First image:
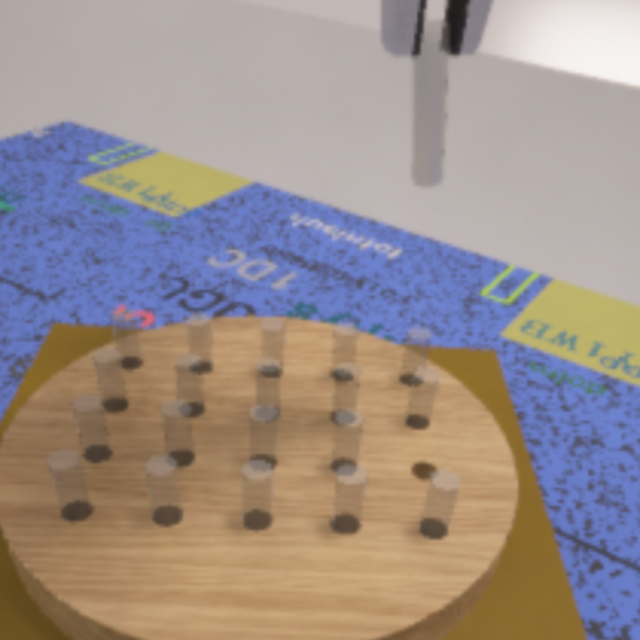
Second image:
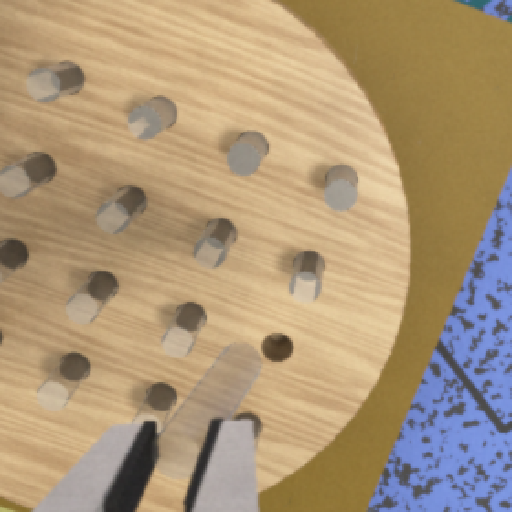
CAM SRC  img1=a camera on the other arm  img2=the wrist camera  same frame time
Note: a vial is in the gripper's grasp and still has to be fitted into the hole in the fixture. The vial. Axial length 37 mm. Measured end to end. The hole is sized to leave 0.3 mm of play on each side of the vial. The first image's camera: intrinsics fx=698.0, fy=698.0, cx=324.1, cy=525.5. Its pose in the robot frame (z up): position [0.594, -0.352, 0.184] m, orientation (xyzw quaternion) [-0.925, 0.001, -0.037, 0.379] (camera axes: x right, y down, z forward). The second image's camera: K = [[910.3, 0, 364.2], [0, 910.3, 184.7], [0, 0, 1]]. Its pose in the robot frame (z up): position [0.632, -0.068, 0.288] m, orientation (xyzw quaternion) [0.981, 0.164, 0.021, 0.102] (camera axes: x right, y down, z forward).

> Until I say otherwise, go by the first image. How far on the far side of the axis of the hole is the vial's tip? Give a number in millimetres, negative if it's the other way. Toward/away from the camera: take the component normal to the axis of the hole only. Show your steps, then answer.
The first image: tip at (427, 180), hole at (424, 471)
The second image: tip at (242, 360), hole at (277, 347)
Let g be the gap along the axis, d the offset away from the first image's camera, and s the offset to the right in the first image
s ≈ -15.9 mm
In the first image it looks 80.3 mm out along the axis: 0.77 g + 0.64 d + 0.03 s = 80.3
In the second image it looks 4.0 mm out along the axis: 0.38 g - 0.87 d + 0.3 s = 4.0
Solving: g = 83.1 mm, d = 26.2 mm
Answer: 26.2

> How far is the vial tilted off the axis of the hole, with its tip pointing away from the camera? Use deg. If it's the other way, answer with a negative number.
7

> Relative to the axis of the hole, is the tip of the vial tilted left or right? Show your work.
Tip at (427, 180)
30 mm back along its center line: (430, 59)
If it were straight, that would be at (448, 55)
The difference has a component of 15.8 px left
At about 3.98 px/mm, that's 15.8 / 3.98 = 4.0 mm
Its rear end leans asin(4.0 / 30) = 8° that way, so its tip points right
Answer: right

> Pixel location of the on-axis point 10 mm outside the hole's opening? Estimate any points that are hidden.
(429, 448)

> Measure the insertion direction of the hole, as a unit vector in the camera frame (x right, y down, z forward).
[-0.07, 0.70, 0.71]

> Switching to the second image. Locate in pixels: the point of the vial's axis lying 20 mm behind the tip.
(209, 406)

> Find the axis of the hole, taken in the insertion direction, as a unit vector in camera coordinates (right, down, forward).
[-0.01, -0.21, 0.98]

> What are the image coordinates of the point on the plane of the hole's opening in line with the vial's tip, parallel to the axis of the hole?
(277, 248)

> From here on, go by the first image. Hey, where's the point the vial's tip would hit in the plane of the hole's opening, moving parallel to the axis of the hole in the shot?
(388, 417)

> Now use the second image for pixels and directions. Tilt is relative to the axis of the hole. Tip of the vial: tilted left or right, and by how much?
Right by 9°

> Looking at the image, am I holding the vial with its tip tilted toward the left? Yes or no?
No
